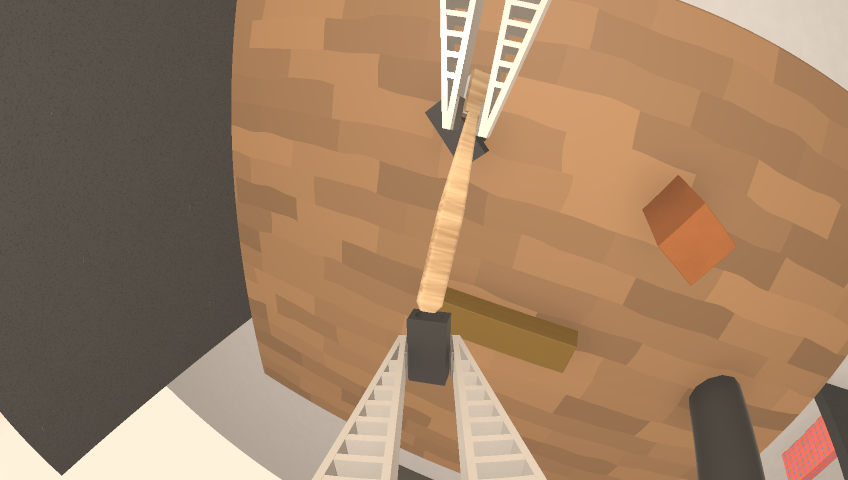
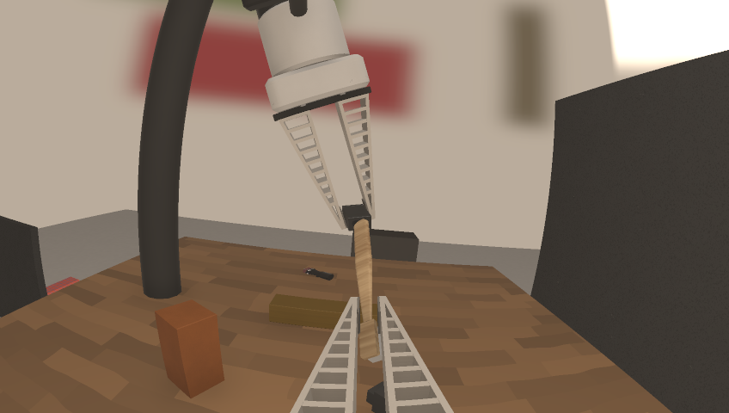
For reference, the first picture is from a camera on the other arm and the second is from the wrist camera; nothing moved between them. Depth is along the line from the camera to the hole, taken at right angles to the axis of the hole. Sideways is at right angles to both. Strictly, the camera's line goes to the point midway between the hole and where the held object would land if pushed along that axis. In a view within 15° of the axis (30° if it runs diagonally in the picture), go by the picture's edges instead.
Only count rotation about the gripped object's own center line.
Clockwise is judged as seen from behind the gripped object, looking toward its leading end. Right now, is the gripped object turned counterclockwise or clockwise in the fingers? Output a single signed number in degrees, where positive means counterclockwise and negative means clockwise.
29.9
